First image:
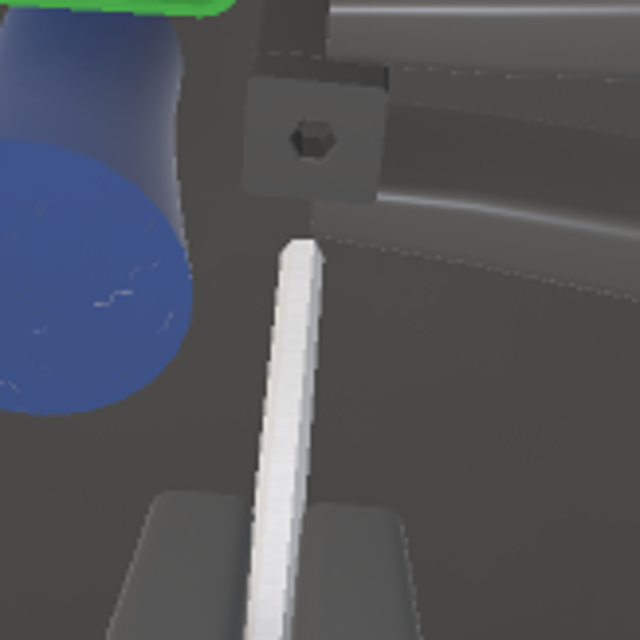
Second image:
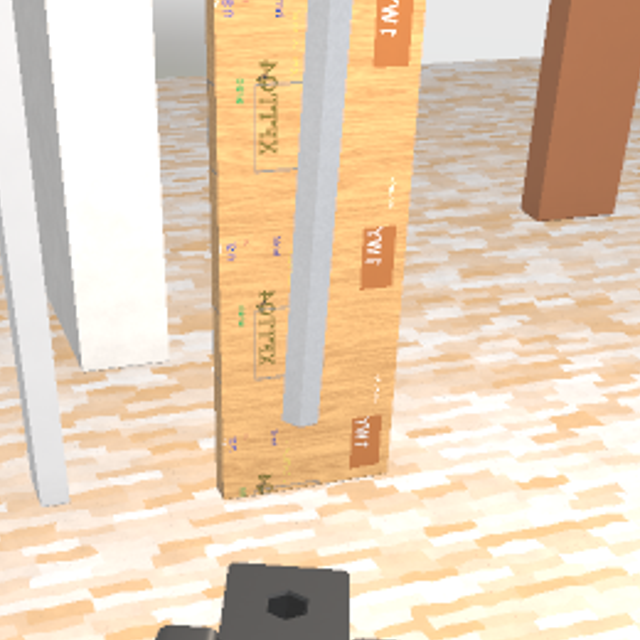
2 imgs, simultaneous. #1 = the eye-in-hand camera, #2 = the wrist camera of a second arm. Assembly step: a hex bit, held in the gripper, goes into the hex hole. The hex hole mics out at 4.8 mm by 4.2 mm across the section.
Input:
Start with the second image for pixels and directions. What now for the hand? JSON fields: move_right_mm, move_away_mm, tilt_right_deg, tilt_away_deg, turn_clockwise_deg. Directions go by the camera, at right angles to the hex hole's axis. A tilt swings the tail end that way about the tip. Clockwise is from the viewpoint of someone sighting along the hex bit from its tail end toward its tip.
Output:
{"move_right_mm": -0.1, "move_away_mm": -0.1, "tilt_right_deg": 0, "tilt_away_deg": 0, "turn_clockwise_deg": 0}
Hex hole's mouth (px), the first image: (313, 142)
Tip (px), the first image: (302, 253)
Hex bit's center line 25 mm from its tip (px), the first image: (288, 403)
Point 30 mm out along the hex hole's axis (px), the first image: (300, 293)
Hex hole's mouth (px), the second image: (286, 604)
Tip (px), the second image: (300, 418)
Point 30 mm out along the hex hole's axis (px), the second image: (304, 354)
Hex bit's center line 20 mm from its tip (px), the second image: (314, 216)
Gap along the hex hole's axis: 23.0 mm
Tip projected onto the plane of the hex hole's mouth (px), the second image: (287, 603)
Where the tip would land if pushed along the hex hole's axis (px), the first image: (312, 141)

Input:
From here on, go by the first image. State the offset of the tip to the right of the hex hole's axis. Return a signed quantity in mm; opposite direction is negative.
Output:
-0.1
